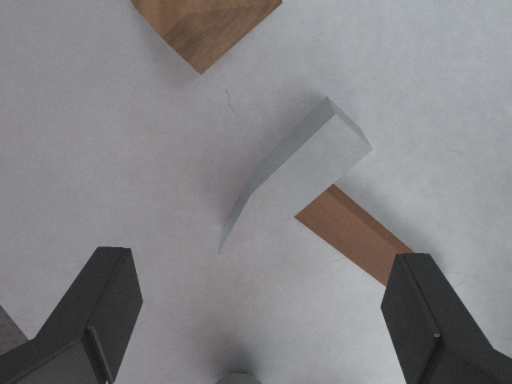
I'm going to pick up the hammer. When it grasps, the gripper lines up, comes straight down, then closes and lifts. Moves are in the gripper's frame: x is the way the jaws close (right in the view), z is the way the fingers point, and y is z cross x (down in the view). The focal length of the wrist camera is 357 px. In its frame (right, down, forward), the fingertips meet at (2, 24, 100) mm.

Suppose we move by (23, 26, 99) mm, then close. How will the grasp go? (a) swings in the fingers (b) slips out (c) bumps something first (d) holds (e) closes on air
d

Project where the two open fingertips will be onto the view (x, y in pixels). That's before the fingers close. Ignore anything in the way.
(240, 180) and (367, 182)

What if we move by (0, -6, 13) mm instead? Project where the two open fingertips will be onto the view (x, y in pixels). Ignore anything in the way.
(147, 230) and (378, 235)
